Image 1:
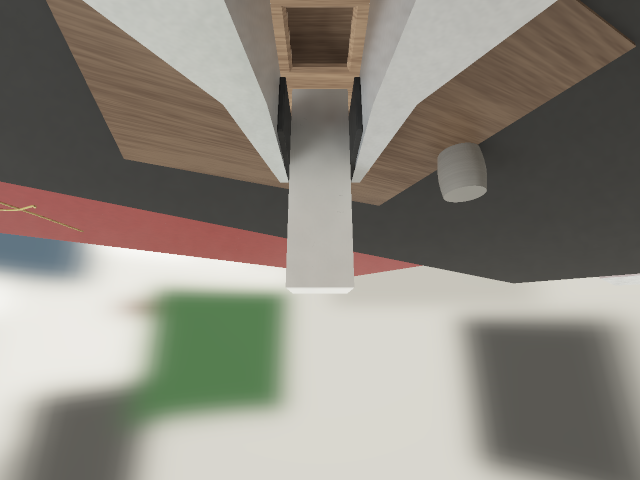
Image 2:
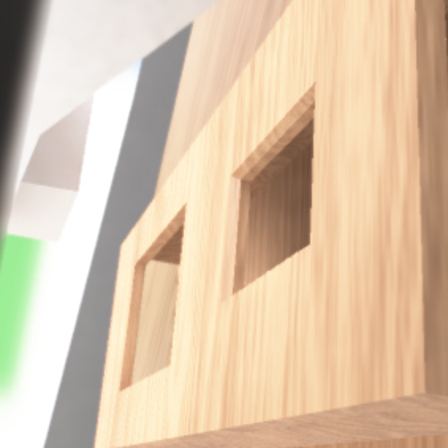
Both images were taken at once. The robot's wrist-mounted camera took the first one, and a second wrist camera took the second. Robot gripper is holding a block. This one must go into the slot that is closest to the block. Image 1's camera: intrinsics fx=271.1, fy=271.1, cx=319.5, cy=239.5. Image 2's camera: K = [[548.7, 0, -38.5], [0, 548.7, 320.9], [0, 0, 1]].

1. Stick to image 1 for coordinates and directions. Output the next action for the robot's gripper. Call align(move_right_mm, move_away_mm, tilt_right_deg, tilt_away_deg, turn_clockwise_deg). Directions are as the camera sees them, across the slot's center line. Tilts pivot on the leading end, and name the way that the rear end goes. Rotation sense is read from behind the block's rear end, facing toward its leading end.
align(-0.1, 0.1, 0, 0, 0)
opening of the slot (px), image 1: (319, 43)
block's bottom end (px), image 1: (320, 108)
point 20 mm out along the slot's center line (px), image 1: (319, 82)
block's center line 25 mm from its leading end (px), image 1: (320, 168)
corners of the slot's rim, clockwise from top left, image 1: (285, 10), (353, 10), (347, 69), (292, 69)
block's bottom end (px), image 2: (75, 171)
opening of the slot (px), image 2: (263, 204)
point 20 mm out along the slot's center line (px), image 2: (145, 183)
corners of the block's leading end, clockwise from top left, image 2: (95, 88), (79, 191), (58, 242), (72, 154)
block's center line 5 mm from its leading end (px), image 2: (47, 166)
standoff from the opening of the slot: 32.2 mm
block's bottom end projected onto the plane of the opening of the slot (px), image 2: (263, 204)
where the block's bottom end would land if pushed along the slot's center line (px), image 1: (320, 42)
